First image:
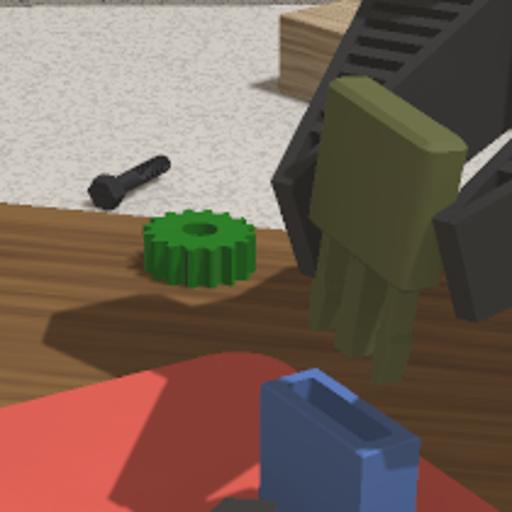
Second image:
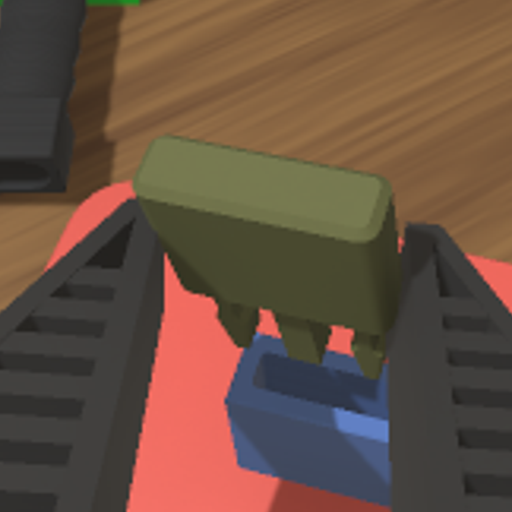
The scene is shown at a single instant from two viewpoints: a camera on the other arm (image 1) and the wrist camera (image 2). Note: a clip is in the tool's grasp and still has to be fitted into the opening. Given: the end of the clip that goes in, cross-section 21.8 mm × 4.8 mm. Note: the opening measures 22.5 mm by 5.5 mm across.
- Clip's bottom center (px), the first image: (353, 352)
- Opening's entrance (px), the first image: (338, 408)
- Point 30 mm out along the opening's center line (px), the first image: (346, 230)
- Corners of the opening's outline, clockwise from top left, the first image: (284, 384), (312, 376), (395, 433), (366, 443)
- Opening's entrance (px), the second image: (334, 388)
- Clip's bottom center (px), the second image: (311, 346)
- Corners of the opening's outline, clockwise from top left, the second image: (262, 350), (419, 390), (410, 427), (250, 386)
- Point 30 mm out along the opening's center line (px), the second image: (335, 277)
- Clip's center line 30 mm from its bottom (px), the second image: (273, 228)
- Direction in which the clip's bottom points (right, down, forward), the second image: [0.10, 0.53, 0.84]
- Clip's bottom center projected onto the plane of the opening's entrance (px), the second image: (312, 382)
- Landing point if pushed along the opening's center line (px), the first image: (350, 416)
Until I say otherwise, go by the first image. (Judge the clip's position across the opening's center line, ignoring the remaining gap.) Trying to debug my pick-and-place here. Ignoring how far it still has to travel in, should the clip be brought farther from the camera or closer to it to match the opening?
Farther
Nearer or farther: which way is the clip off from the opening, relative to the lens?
Nearer
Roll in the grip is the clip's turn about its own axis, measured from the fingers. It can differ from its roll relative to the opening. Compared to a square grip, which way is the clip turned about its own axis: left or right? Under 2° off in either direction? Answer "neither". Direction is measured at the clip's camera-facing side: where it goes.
Left
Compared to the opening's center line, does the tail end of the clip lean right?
Yes
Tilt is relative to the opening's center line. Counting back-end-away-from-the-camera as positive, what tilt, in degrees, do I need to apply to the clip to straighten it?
2 degrees
